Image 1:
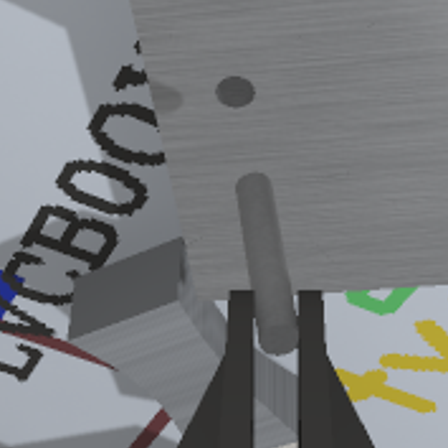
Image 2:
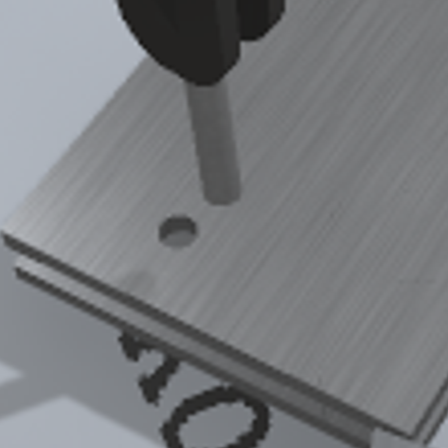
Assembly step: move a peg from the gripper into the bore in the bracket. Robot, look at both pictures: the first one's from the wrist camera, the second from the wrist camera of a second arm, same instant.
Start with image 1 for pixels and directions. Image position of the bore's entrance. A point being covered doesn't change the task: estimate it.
(235, 92)

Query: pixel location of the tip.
(253, 187)

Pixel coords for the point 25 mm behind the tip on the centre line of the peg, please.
(276, 321)

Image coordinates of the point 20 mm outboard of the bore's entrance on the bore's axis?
(231, 202)

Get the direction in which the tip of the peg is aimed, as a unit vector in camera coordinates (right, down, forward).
[-0.11, -0.69, 0.71]

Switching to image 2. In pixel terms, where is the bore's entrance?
(178, 231)

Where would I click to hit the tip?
(222, 191)

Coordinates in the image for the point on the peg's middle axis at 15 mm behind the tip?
(207, 93)

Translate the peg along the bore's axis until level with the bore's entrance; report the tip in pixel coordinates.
(230, 243)

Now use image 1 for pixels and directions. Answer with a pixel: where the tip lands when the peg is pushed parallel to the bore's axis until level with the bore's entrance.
(254, 131)

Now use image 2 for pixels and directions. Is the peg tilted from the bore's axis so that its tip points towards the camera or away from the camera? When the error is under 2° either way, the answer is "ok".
towards

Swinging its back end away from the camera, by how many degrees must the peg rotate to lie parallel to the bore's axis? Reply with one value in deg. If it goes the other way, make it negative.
-9

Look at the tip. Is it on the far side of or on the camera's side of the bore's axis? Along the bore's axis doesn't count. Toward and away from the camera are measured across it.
camera's side

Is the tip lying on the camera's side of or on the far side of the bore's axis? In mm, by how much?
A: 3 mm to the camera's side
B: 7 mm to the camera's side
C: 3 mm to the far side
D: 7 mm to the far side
A

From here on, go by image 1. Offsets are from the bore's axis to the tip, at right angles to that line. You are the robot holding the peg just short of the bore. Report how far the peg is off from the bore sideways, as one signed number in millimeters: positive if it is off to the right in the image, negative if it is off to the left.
+3 mm
